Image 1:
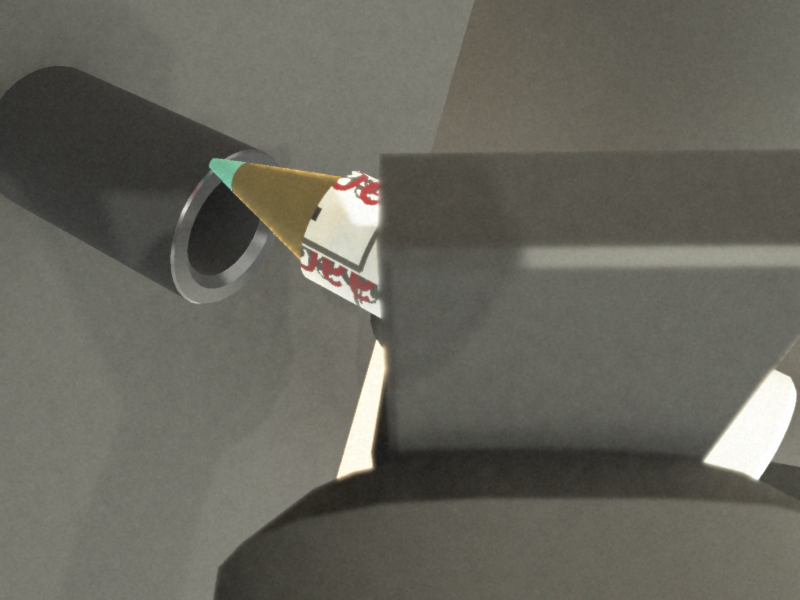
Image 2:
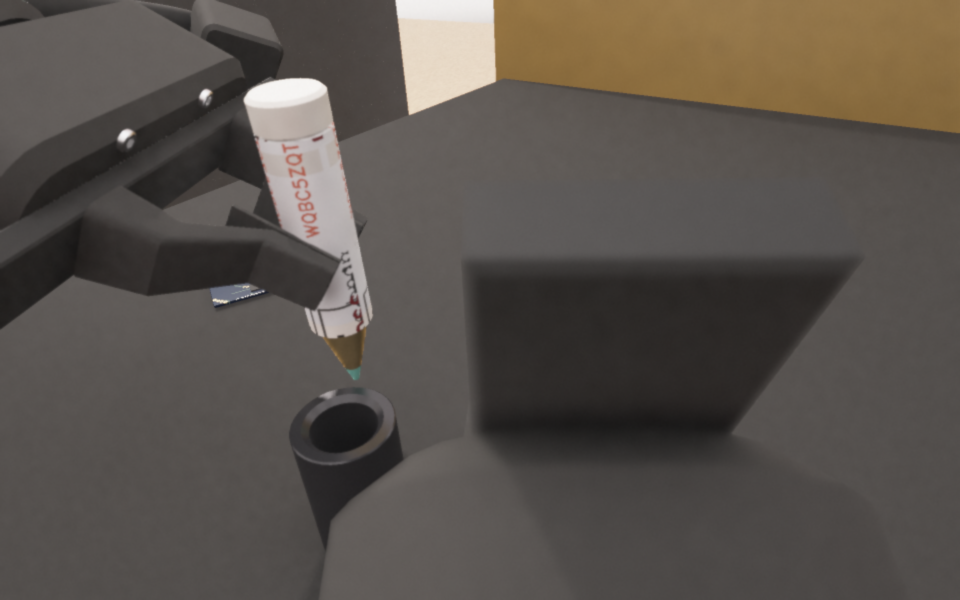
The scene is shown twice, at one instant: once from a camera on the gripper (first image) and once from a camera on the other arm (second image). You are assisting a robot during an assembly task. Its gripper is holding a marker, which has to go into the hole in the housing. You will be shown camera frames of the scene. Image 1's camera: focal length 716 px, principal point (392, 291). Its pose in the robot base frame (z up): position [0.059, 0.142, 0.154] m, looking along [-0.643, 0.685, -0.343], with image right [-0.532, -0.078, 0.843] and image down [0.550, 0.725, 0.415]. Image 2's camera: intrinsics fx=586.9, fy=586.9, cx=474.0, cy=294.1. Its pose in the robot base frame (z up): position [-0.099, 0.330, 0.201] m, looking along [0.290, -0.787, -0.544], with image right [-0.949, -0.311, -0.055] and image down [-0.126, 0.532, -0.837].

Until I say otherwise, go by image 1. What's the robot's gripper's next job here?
Swing the marker's back end 3 deg closer to the camera, pivoting on its leading end. Move the marker 8.8 mm down in the image and 15.6 mm farther from the camera. Then guide it straight in.
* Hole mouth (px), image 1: (233, 229)
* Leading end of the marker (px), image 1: (213, 163)
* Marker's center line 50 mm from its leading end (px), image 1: (481, 300)
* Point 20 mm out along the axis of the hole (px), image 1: (321, 273)
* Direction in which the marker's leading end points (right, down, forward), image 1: [-0.84, -0.45, 0.29]
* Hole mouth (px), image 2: (342, 422)
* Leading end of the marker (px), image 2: (356, 378)
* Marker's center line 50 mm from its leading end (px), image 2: (322, 242)
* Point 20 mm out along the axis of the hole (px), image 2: (329, 369)
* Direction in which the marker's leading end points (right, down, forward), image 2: [0.06, 0.80, 0.59]
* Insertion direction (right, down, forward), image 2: [0.06, 0.84, 0.54]
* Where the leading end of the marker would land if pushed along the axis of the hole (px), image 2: (356, 380)
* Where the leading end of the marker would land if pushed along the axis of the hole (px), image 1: (207, 160)
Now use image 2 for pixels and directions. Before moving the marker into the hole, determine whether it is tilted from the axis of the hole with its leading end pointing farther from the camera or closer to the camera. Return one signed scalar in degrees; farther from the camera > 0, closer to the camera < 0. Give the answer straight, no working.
3
